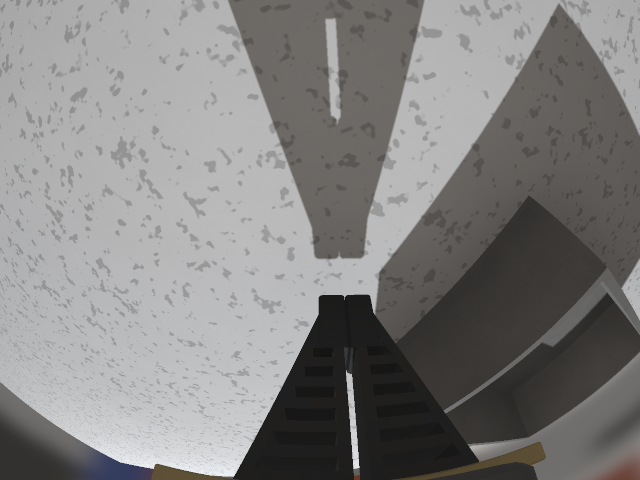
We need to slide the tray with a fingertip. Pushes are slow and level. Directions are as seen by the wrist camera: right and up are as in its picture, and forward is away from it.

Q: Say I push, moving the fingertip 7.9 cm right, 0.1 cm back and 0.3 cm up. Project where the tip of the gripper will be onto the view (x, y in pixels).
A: (515, 294)

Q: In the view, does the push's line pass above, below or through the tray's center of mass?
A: Above it

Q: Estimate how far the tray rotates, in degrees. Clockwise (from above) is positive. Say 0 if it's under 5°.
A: 16
